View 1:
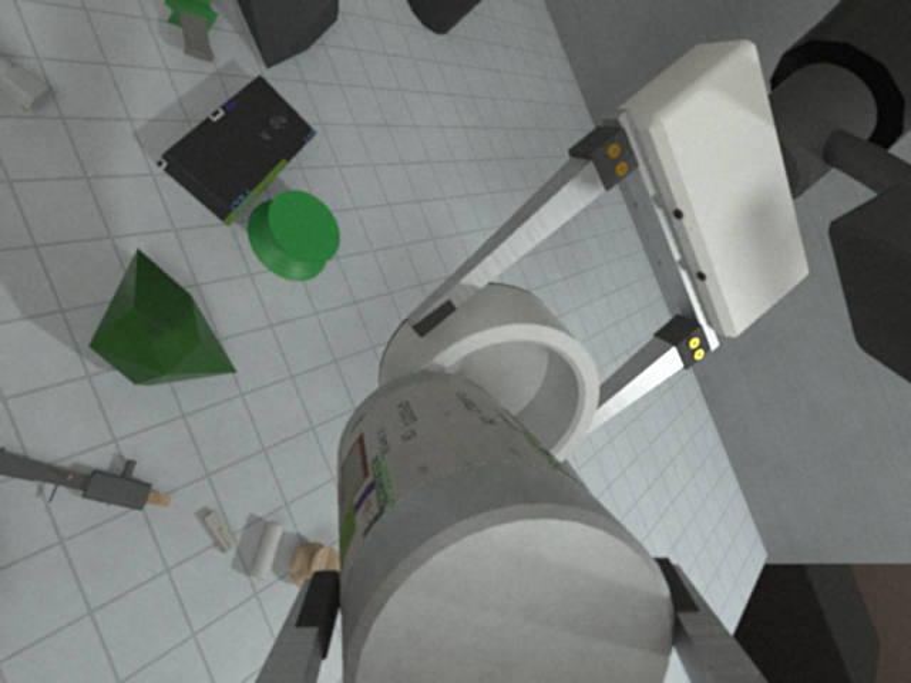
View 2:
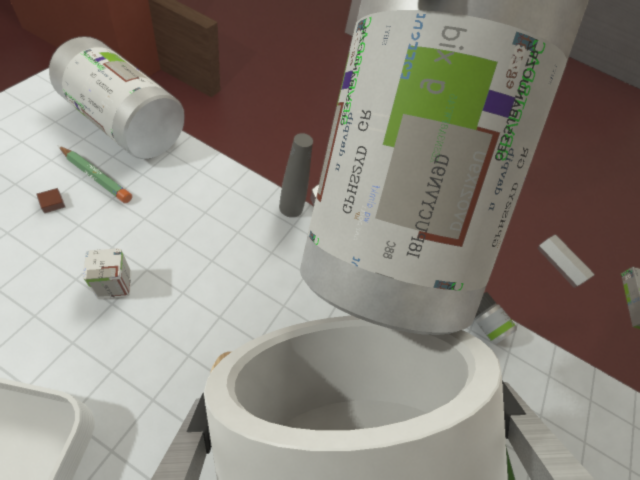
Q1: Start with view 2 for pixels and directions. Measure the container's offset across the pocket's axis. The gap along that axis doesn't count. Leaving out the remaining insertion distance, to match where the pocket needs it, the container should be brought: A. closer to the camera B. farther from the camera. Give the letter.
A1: A

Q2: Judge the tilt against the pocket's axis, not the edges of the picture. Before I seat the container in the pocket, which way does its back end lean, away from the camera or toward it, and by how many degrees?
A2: Toward the camera, by 7 degrees.

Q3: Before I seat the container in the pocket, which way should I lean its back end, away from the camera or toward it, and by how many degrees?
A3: Away from the camera, by 7 degrees.

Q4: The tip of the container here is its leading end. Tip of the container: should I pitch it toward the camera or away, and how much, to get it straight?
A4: Toward, 7°

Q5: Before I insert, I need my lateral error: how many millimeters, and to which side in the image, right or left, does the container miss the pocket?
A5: 14 mm, right

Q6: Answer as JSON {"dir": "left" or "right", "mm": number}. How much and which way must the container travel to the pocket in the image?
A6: {"dir": "left", "mm": 14}

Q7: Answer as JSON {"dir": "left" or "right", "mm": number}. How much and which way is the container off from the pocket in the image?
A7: {"dir": "right", "mm": 14}

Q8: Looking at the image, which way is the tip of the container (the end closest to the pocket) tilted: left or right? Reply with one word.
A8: left

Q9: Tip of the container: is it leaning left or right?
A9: Left.

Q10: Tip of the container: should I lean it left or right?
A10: Right.
